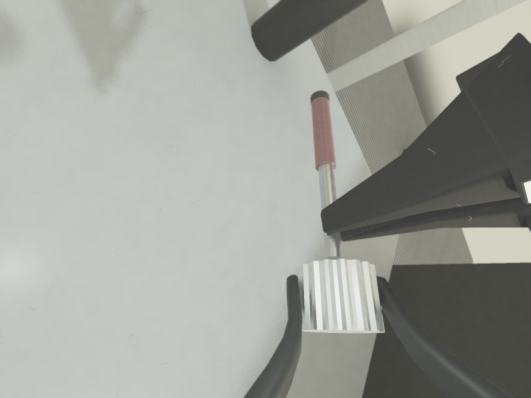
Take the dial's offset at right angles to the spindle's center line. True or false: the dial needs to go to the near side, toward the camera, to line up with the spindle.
False
